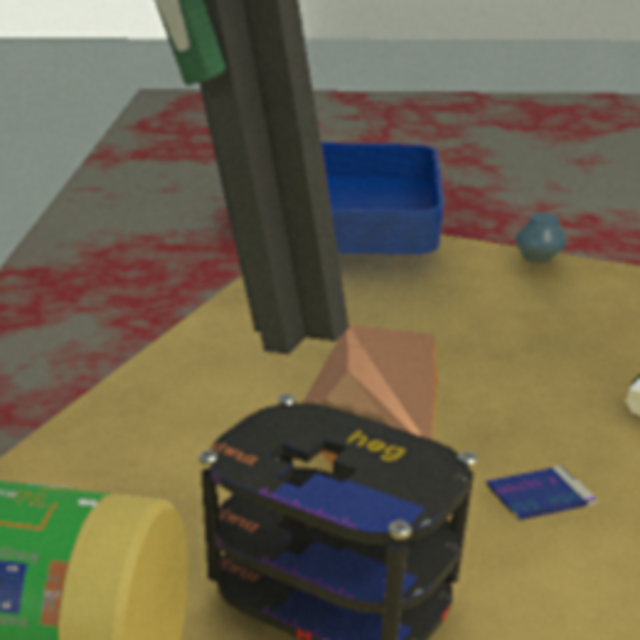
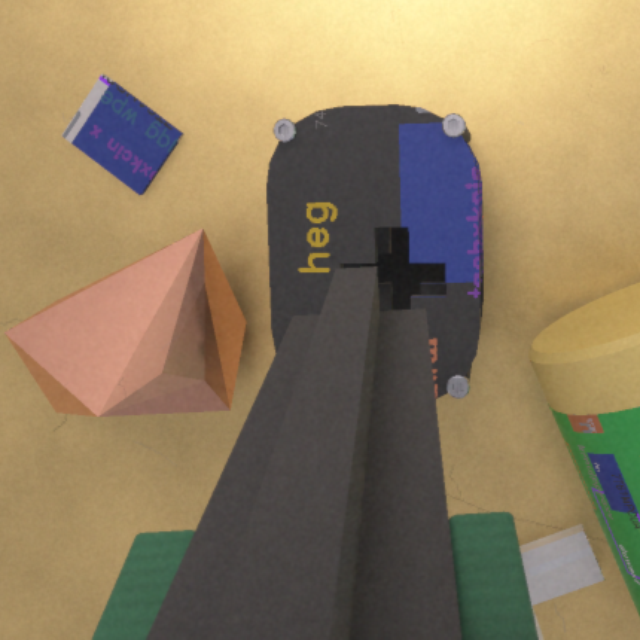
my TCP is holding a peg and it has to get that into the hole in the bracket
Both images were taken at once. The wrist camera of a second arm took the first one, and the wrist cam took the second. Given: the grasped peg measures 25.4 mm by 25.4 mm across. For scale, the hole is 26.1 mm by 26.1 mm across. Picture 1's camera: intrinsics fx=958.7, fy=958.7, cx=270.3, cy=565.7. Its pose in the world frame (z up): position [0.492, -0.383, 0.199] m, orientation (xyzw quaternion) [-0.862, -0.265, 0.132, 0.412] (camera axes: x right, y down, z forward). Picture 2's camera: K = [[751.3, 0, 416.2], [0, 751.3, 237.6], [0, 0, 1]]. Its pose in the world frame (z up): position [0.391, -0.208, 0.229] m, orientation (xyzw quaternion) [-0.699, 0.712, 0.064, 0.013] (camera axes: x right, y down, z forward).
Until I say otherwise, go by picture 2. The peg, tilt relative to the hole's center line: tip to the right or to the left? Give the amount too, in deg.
left, 7°
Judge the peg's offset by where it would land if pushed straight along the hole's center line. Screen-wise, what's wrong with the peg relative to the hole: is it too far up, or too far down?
It's too far down on the screen.
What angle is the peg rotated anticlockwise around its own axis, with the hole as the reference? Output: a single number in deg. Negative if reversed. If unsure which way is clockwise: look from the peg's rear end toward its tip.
+1
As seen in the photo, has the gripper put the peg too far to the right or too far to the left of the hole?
It has put it too far to the left.
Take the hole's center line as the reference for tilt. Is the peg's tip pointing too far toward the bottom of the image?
No
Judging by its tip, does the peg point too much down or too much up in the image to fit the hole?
up
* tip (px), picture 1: [301, 329]
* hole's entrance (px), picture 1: [312, 462]
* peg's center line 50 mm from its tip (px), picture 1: [264, 136]
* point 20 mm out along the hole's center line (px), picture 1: [313, 401]
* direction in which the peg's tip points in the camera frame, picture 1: [0.19, 0.75, 0.63]
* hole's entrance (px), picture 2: [392, 280]
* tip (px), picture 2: [360, 331]
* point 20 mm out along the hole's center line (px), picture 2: [380, 292]
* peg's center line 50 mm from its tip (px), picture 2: [340, 460]
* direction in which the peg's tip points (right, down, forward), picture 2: [-0.02, -0.21, 0.98]
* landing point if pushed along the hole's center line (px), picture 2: [390, 299]
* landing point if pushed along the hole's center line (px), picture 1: [299, 456]
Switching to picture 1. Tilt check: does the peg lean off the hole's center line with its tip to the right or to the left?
right
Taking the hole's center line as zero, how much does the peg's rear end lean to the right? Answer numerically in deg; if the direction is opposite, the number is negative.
-10
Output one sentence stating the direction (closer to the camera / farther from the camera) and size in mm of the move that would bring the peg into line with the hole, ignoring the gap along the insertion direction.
Move it 3.2 mm closer to the camera.
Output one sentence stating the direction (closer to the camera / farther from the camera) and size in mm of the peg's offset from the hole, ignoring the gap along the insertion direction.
The peg is 3.2 mm farther from the camera.
